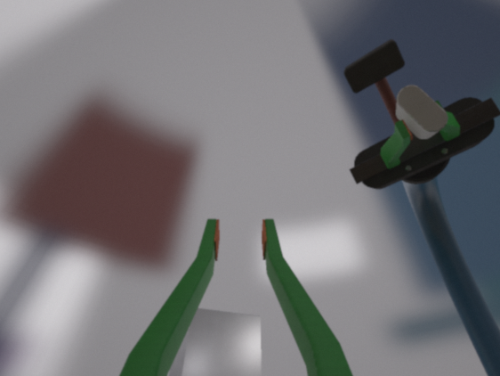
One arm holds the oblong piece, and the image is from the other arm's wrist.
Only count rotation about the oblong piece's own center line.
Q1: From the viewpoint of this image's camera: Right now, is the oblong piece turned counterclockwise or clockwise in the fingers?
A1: counterclockwise

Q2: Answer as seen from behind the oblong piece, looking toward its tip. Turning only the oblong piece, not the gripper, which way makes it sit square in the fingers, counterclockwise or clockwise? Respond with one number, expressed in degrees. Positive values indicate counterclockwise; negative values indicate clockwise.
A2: +16
